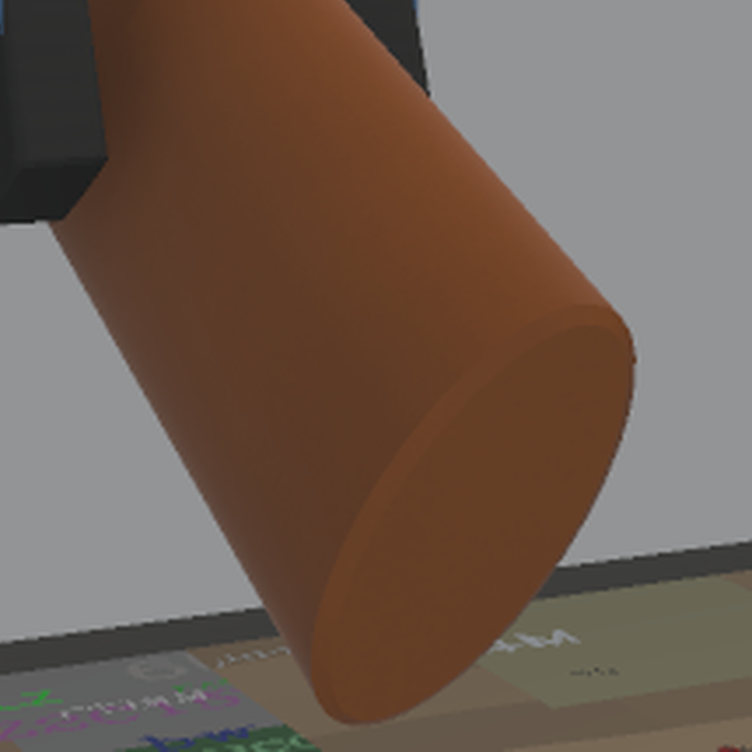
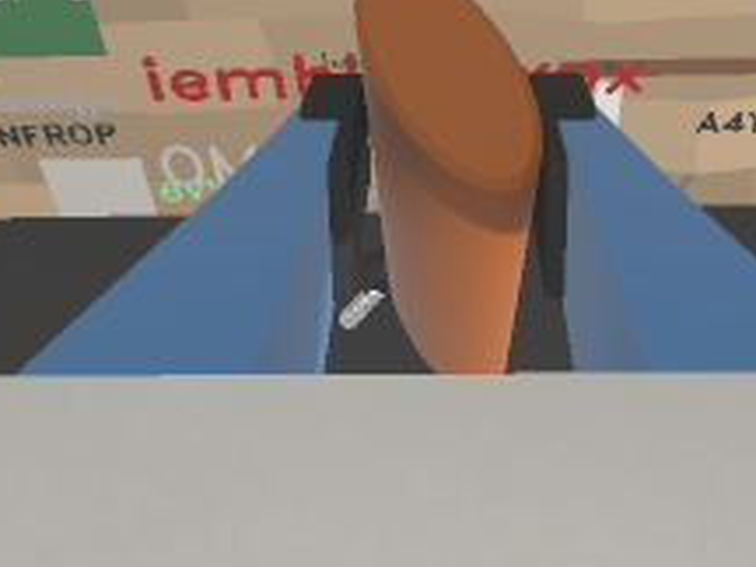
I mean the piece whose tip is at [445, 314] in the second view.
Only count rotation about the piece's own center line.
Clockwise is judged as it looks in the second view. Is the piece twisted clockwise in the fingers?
No
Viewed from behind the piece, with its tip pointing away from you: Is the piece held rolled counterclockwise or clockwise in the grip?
Counterclockwise
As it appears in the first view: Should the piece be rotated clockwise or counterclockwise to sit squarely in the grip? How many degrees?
Counterclockwise, 29 degrees
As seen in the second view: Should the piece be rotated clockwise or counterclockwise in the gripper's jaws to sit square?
Clockwise
